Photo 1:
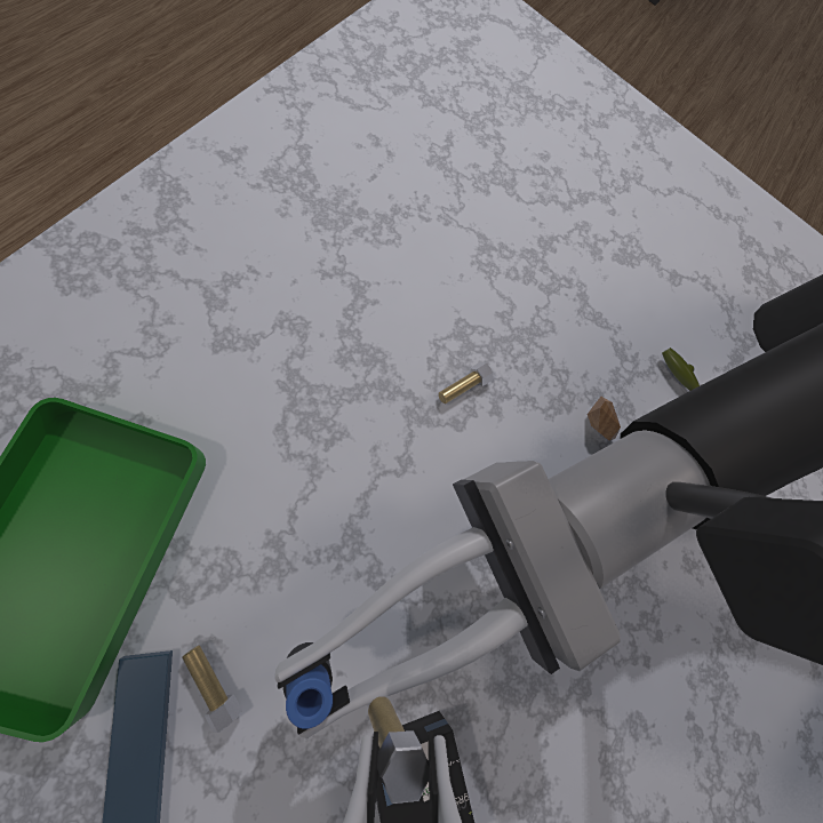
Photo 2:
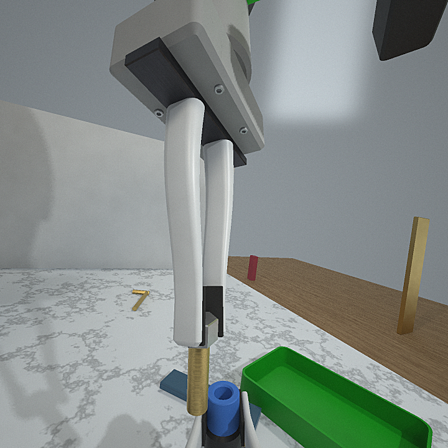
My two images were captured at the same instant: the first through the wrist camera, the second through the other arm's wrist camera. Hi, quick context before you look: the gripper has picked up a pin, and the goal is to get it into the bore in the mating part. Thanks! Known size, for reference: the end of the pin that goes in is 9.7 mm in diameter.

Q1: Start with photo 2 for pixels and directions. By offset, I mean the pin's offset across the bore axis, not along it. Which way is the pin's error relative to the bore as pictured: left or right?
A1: Left

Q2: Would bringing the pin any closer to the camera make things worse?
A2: Yes

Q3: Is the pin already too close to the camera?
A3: Yes

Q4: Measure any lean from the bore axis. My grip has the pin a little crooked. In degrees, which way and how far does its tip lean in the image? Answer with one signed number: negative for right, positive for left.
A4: 2°

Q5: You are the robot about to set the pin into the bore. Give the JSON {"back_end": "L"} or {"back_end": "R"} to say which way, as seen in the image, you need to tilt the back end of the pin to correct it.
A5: {"back_end": "L"}

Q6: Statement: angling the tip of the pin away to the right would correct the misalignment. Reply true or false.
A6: true
